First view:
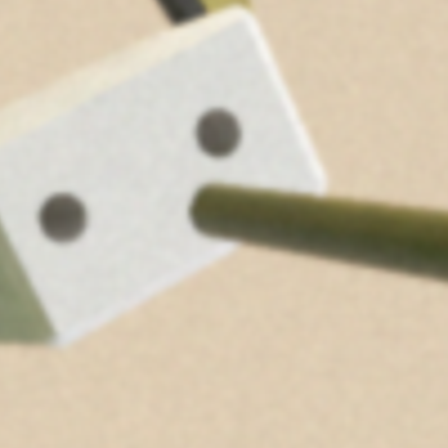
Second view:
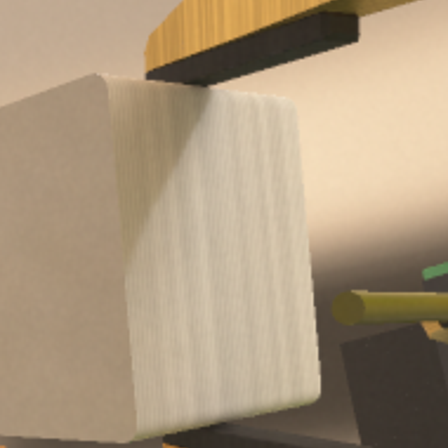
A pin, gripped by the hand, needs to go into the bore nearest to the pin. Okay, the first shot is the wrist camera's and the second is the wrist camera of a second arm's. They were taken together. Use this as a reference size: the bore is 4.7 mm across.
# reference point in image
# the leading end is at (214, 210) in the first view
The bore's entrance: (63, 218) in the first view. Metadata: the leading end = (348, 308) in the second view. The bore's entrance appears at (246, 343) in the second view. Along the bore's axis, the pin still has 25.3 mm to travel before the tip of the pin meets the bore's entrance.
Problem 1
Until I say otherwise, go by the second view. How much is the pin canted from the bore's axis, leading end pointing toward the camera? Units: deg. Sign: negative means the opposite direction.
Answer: 6
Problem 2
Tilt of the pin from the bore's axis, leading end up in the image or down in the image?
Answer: Up
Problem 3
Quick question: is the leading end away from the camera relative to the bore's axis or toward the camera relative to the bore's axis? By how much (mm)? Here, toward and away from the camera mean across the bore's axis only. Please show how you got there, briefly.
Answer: The second view: leading end at (348, 308), bore at (246, 343)
The first view: leading end at (214, 210), bore at (63, 218)
Let g be the gap along the axis, d the offset away from the second view's camera, and s the offset downward in the second view
s ≈ -2.7 mm
In the second view it looks 13.1 mm out along the axis: 0.58 g - 0.82 d - 0.02 s = 13.1
In the first view it looks 1.0 mm across the axis (down is positive): 0.96 d + 0.28 s = 1.0
Solving: g = 25.1 mm, d = 1.8 mm
=> Away, 1.8 mm
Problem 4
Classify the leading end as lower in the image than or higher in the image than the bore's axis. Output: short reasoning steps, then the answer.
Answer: Leading end at (348, 308), bore at (246, 343)
Gap along the axis ≈ 25.3 mm
Pushed straight in, it lands at (229, 321)
Its miss has a component of 24.1 px up in the image
Scale that way ≈ 8.79 px/mm
Offset = 24.1 / 8.79 = 2.7 mm
=> Higher
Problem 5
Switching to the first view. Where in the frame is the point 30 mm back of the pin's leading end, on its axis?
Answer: (418, 242)
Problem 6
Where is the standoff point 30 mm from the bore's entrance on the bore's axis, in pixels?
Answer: (200, 198)
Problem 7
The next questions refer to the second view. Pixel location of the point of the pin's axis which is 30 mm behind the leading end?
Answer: (434, 307)
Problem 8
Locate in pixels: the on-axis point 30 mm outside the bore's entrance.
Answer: (383, 324)
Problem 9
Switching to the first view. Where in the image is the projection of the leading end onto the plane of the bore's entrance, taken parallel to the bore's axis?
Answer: (97, 224)
